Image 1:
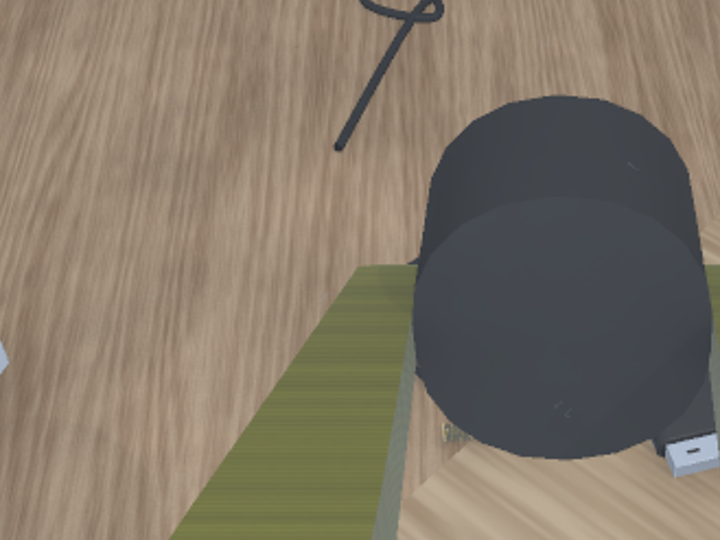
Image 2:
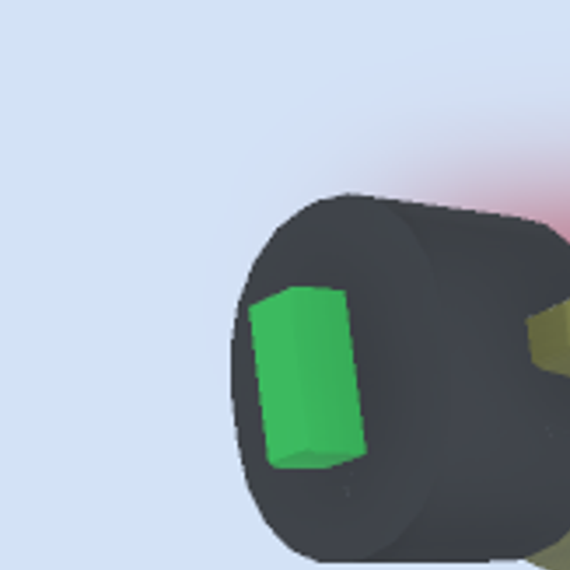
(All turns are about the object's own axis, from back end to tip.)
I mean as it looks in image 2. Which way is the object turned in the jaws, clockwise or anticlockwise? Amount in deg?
Clockwise, 2°
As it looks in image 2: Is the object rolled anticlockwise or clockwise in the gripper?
Clockwise
